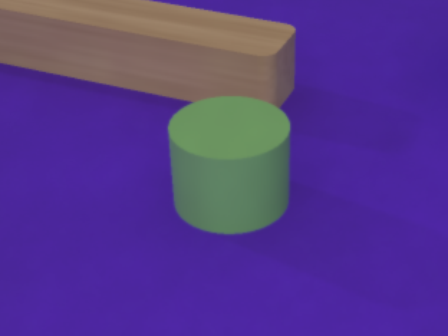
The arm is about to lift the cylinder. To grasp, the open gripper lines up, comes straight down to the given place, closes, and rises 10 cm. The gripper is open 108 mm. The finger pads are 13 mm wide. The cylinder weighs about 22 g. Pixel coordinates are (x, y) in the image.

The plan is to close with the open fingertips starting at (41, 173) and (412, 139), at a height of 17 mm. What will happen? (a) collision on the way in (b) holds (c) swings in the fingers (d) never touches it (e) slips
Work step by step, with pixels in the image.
Way in: clear.
The fingers overlap it by 9 mm from their tips.
Width at the pads: 34 mm
Once gripped, the pads press on it head-on.
Weight: about 22 g
Center of mass: (230, 163), 2 mm horizontally from the middle of where it's gripped
The pads can hold that.
Answer: b
